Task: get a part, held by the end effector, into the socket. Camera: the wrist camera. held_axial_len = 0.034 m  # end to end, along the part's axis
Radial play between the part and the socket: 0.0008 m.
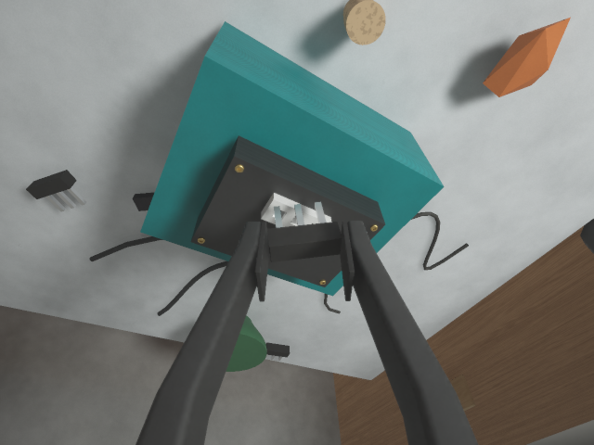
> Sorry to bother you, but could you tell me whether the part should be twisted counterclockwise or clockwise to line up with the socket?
Clockwise
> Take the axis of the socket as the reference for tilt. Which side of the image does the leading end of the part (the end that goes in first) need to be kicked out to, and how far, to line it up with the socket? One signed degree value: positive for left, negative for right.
-5°
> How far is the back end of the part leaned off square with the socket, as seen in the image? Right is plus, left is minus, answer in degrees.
5°
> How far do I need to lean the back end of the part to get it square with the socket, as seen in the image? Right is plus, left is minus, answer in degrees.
-5°
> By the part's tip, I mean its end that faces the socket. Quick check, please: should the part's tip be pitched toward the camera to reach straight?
No
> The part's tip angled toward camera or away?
toward
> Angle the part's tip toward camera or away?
away
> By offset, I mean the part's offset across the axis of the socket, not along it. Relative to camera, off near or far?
Near
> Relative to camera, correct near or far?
Far
